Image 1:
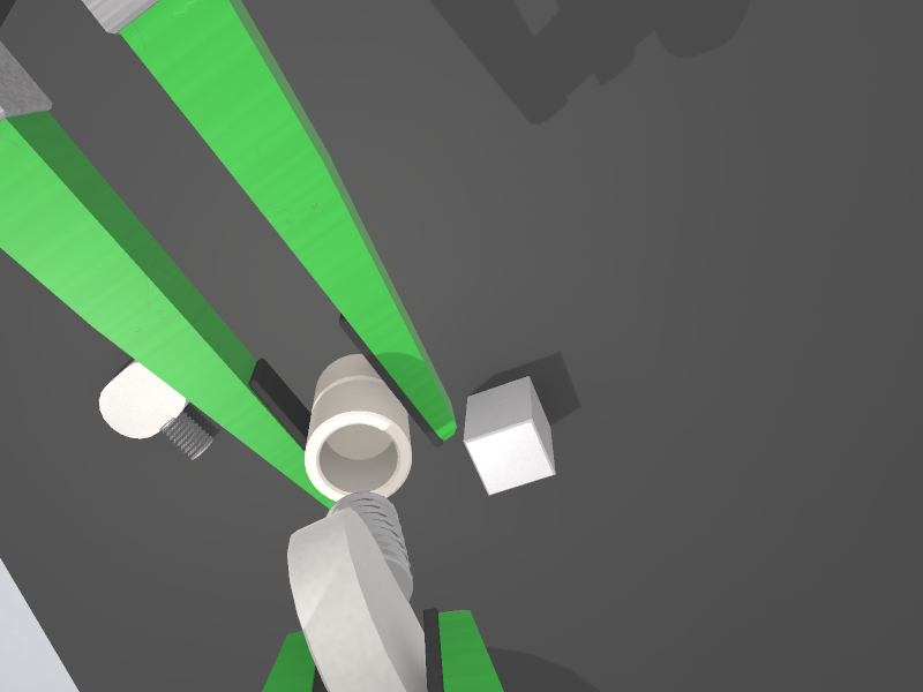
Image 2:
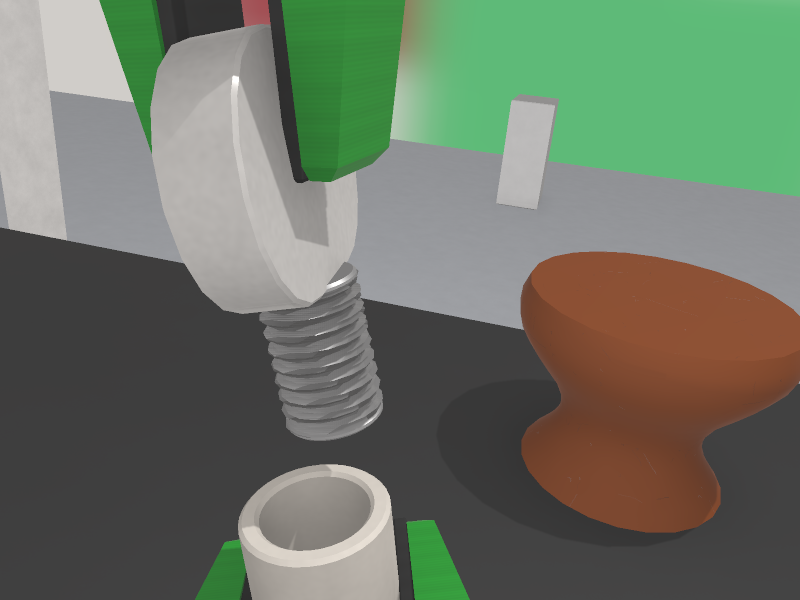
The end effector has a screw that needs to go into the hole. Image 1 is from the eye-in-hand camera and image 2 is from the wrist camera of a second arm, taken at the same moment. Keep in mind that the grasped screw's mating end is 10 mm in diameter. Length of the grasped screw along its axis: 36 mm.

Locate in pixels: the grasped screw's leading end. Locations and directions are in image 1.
(361, 522)
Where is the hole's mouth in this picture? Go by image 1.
(358, 460)
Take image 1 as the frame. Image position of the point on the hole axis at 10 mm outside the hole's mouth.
(357, 498)
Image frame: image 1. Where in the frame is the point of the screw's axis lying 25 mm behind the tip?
(381, 654)
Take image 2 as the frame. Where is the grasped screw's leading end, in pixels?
(336, 415)
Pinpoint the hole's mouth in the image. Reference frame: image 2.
(314, 507)
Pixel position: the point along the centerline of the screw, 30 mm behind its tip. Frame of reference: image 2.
(266, 105)
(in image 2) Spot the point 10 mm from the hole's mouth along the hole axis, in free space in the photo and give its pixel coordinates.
(301, 418)
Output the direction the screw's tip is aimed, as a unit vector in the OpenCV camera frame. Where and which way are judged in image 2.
[0.16, 0.93, 0.34]
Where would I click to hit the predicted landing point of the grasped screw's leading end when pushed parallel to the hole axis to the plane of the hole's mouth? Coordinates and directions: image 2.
(343, 475)
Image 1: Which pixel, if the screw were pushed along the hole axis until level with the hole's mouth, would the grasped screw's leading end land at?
(361, 494)
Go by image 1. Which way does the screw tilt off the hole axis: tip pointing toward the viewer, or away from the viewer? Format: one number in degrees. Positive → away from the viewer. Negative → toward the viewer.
1
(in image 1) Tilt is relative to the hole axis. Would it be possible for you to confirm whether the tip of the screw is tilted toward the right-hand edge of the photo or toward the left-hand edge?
It is tilted toward the left-hand edge.
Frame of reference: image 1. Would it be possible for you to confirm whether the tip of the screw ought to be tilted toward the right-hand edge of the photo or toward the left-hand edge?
It ought to be tilted toward the right-hand edge.
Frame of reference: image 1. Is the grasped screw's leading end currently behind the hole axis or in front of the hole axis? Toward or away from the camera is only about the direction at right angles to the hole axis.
behind
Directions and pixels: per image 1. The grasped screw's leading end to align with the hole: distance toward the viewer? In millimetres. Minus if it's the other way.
5.3
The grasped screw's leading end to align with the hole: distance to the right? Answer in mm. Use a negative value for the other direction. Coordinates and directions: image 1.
-0.6
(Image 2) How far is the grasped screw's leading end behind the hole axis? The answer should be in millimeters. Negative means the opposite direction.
4.2
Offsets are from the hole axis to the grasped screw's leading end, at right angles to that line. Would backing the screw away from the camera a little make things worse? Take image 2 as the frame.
Yes
